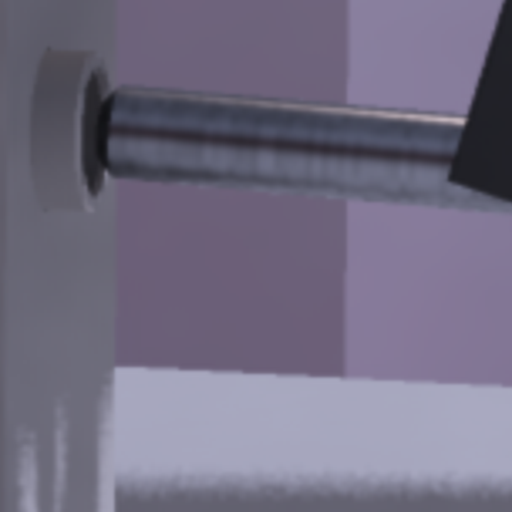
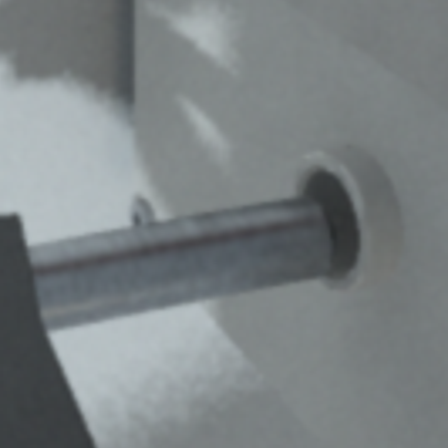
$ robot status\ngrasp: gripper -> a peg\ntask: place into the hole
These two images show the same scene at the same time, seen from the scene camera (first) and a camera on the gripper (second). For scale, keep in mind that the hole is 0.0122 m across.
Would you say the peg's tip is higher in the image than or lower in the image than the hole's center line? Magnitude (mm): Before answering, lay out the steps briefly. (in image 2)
Tip at (322, 234), hole at (326, 223)
Gap along the axis ≈ 0.3 mm
Pushed straight in, it lands at (325, 234)
Its miss has a component of 10.3 px down in the image
Scale that way ≈ 8.78 px/mm
Offset = 10.3 / 8.78 = 1.2 mm
Final answer: lower, 1.2 mm

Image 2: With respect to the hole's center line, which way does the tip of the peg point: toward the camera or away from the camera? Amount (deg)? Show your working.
If it were straight, the peg would be seen about 58° from end-on
It's seen about 61° from end-on
Its tail end leans 61 - 58 = 3° away from the camera, so its tip points toward the camera
Final answer: toward, 3°

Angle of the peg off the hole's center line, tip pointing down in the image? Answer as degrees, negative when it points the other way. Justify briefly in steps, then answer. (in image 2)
Tip at (322, 234)
30 mm back along its center line: (82, 280)
If it were straight, that would be at (89, 290)
The difference has a component of 10.9 px up in the image
At about 9.37 px/mm, that's 10.9 / 9.37 = 1.2 mm
Its tail end leans asin(1.2 / 30) = 2° that way, so its tip points down in the image
Final answer: 2
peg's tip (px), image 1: (102, 130)
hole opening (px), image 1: (95, 131)
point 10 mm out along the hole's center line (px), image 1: (193, 133)
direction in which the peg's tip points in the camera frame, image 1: [-0.97, -0.09, 0.23]
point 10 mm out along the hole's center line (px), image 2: (253, 240)
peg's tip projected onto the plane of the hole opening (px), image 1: (98, 130)

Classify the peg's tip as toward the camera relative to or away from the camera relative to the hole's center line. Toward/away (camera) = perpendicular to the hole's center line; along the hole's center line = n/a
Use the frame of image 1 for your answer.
away

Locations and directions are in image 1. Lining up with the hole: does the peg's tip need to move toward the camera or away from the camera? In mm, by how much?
toward, 1.4 mm
